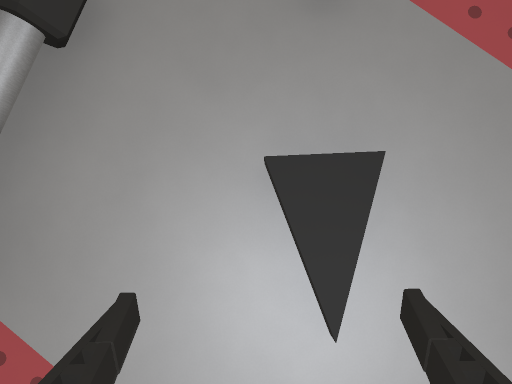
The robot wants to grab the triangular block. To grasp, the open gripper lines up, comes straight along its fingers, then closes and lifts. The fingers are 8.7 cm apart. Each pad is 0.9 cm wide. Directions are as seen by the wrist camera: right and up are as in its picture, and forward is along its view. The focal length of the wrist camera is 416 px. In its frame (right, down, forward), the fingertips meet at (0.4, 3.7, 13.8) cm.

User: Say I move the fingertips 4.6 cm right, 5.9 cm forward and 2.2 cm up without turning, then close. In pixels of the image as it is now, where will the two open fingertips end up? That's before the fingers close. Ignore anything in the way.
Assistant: (271, 225) and (456, 222)

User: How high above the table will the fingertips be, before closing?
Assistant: 0.9 cm

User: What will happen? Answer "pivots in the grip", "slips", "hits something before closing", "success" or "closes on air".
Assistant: success
